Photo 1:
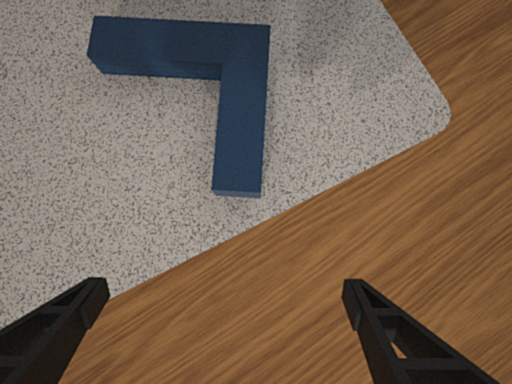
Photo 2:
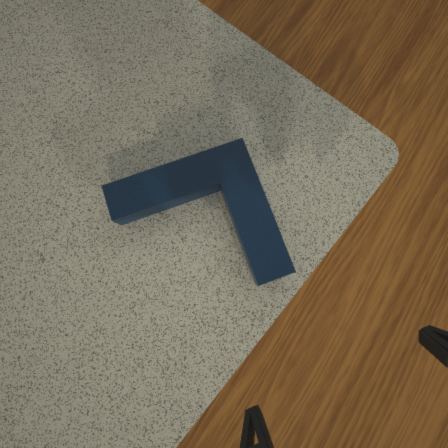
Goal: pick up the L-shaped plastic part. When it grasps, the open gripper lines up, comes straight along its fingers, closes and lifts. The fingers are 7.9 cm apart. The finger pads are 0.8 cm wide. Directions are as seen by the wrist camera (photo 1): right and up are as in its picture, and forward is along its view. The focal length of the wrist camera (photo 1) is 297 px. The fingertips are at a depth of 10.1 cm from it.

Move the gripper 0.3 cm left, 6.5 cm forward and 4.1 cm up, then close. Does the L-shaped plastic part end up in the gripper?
Yes.
